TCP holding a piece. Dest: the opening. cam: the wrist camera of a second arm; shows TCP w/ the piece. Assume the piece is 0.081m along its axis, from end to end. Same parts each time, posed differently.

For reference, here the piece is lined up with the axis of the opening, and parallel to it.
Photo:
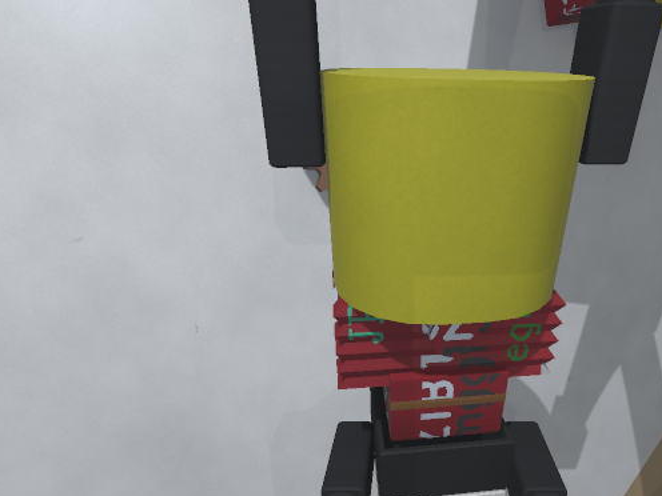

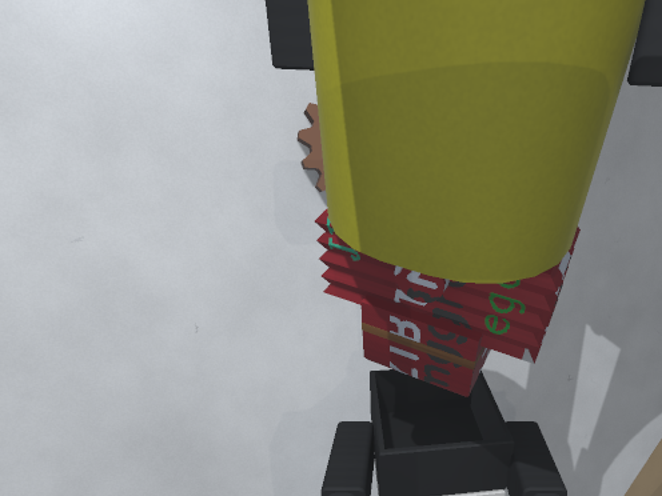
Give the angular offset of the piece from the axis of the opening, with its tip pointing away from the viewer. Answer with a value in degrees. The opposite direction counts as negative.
+12
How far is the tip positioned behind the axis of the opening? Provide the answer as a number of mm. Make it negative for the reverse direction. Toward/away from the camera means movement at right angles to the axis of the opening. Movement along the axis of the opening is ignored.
+3
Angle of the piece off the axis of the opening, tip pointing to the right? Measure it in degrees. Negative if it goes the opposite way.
-2
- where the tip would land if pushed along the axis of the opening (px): (433, 394)

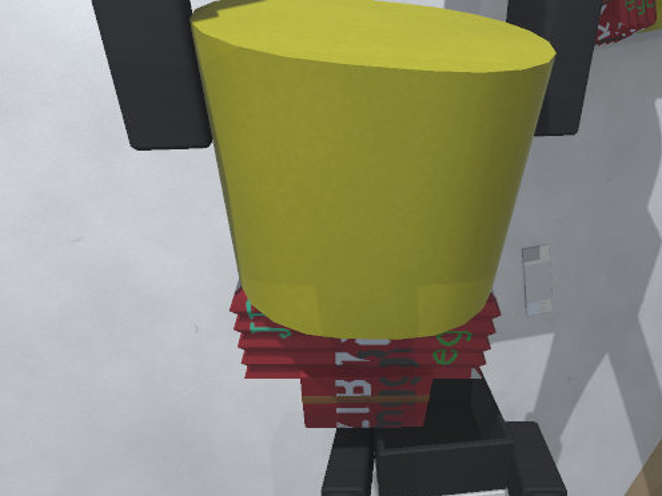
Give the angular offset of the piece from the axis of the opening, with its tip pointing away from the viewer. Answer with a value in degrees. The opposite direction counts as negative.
+12
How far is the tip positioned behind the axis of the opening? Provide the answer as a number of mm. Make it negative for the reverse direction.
-3
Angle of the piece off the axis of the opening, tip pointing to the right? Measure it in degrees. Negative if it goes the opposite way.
-4
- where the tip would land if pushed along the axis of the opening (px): (365, 409)
